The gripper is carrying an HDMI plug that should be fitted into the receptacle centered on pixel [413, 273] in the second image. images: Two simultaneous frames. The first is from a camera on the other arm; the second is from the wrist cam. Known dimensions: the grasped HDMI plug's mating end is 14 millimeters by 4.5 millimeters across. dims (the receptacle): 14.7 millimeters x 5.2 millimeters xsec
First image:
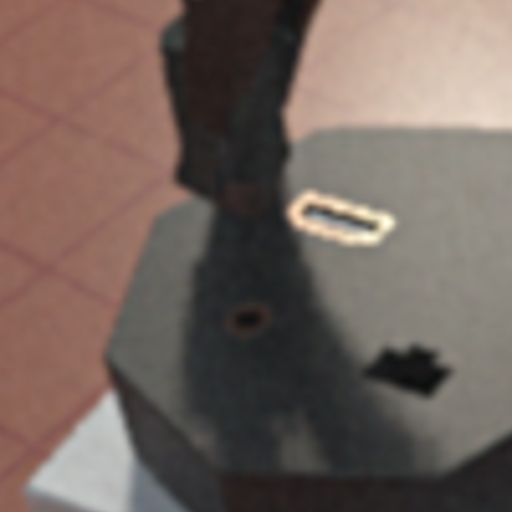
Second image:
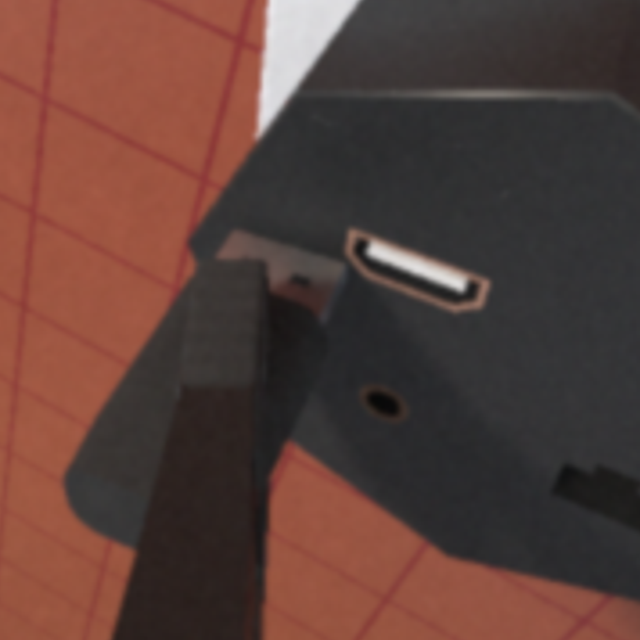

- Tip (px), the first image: [248, 207]
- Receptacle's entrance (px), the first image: [337, 220]
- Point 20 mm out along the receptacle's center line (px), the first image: [319, 116]
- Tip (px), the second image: [290, 258]
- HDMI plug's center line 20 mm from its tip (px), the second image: [209, 401]
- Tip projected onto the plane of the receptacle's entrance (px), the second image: [294, 251]
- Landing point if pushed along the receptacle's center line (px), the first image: [249, 213]
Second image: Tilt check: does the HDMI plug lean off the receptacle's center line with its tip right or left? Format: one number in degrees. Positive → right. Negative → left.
0.0
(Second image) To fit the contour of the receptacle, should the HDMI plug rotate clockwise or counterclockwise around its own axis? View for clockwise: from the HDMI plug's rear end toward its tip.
Clockwise
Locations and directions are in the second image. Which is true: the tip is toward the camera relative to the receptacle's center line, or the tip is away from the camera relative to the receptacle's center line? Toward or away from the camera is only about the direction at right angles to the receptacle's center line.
Away
